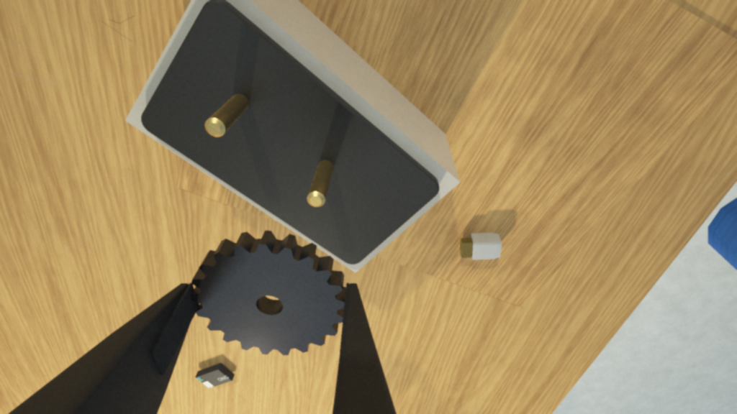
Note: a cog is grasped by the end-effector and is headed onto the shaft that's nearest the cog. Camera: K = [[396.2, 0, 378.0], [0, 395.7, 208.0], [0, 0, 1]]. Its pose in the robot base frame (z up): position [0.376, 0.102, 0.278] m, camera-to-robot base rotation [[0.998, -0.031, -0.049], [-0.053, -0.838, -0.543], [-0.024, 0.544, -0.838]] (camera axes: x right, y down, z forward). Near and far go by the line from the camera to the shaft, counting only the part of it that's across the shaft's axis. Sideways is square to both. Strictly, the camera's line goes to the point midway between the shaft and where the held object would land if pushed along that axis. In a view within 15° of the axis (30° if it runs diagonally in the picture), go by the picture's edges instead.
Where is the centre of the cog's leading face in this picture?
x=274, y=290

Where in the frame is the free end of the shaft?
x=315, y=201

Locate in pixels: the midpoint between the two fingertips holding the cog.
x=271, y=294

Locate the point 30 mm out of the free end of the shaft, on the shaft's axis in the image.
x=304, y=239

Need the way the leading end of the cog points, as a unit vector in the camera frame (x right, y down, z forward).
[0.00, -0.53, 0.85]

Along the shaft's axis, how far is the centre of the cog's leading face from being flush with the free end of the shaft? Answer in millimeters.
60 mm

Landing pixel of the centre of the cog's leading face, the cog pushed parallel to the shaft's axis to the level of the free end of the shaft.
x=304, y=201

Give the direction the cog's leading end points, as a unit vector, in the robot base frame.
[-0.03, -0.01, -1.00]

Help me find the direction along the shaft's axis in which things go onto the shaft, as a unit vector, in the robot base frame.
[0.00, 0.00, -1.00]

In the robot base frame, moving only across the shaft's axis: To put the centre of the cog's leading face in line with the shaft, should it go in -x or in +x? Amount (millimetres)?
+x, 5 mm

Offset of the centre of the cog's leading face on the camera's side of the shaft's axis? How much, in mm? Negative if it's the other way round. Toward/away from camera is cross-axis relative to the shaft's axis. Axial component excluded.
-2
